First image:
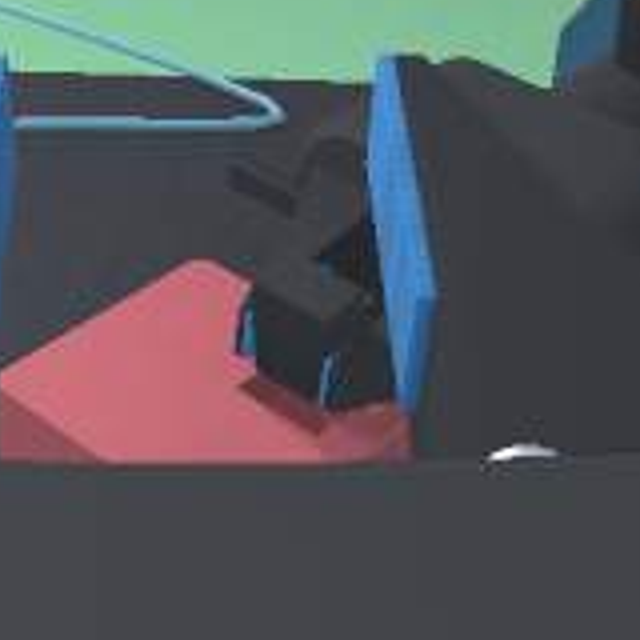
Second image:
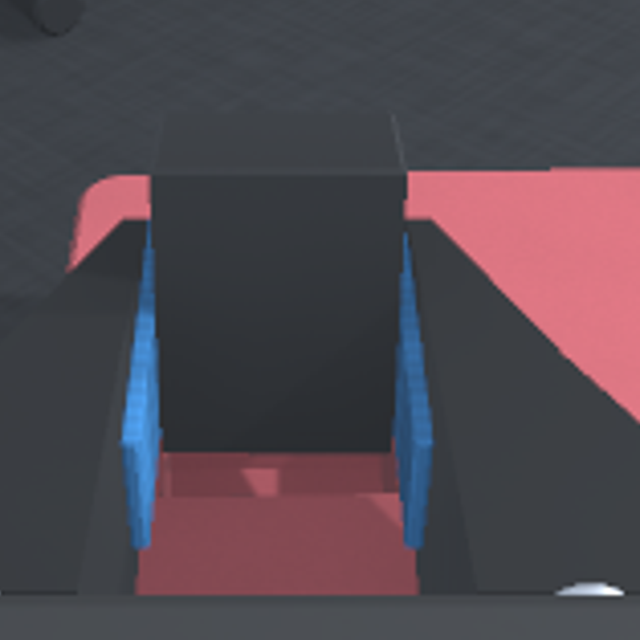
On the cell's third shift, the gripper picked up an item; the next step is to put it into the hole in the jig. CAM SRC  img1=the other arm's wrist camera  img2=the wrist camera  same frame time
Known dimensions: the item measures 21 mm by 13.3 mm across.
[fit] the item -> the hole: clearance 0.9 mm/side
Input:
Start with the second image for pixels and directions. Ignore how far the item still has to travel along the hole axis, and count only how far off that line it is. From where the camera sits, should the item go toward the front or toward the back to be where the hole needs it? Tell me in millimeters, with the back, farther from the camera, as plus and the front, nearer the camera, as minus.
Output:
+2.5 mm

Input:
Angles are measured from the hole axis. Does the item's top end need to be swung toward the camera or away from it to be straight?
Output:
The top end needs to be swung toward the camera.
